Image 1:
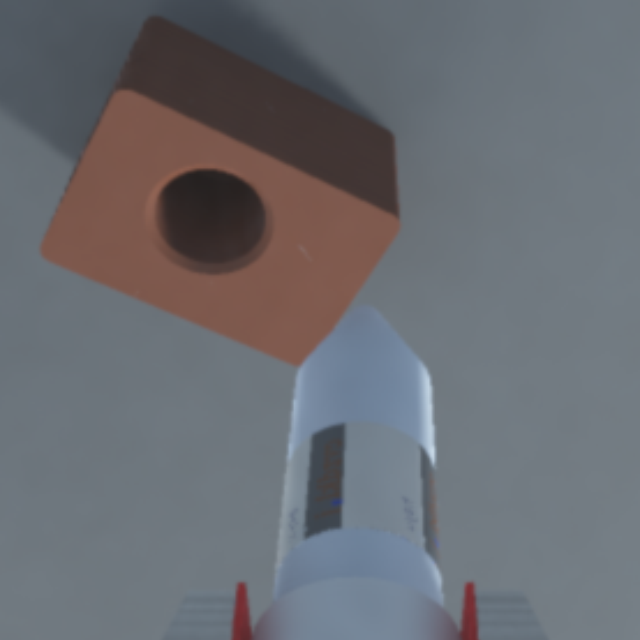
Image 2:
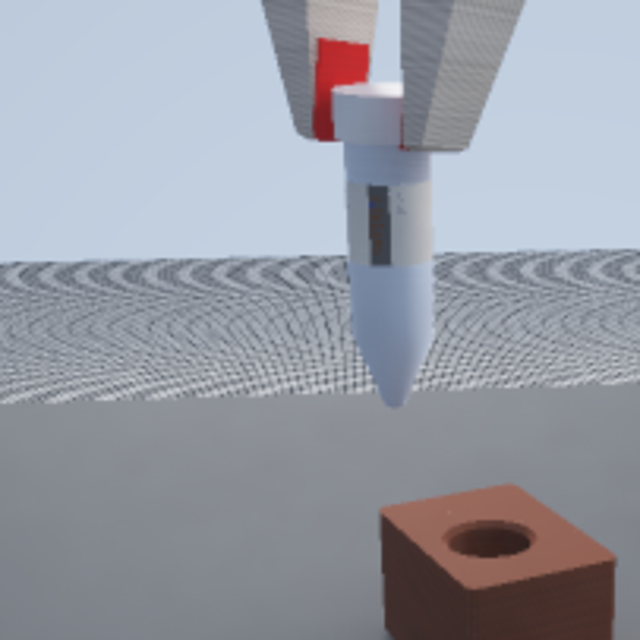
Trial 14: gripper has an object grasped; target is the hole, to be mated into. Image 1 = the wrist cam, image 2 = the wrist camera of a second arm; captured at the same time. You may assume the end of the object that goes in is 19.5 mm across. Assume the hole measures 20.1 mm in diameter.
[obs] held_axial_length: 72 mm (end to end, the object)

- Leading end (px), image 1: x=364, y=317
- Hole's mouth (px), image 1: x=209, y=221
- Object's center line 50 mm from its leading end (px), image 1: x=358, y=563
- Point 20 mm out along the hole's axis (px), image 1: x=195, y=285
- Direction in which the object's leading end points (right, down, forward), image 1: [0.01, -0.52, 0.85]
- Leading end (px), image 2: x=395, y=404
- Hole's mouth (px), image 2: x=489, y=538
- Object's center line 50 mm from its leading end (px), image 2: x=388, y=193
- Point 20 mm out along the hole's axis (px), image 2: x=488, y=460
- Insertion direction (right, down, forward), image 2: [0.00, 0.90, 0.43]
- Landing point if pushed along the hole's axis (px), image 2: x=399, y=514
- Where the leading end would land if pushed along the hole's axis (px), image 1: x=363, y=222

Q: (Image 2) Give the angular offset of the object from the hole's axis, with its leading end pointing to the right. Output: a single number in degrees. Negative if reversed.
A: -1

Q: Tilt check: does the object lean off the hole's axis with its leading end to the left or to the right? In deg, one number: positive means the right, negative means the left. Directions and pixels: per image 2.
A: -1

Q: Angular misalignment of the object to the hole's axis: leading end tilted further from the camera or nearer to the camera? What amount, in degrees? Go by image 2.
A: Further, 1°

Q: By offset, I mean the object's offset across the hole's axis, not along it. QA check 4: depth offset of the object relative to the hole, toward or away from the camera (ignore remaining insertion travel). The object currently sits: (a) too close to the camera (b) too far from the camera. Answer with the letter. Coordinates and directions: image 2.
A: b

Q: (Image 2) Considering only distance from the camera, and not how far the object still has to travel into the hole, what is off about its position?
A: It is too far from the camera

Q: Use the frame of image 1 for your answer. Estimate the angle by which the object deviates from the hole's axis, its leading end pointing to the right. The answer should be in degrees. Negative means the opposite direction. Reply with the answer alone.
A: +1

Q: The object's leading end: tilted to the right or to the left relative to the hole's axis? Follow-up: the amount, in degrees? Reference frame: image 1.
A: Right, 1°
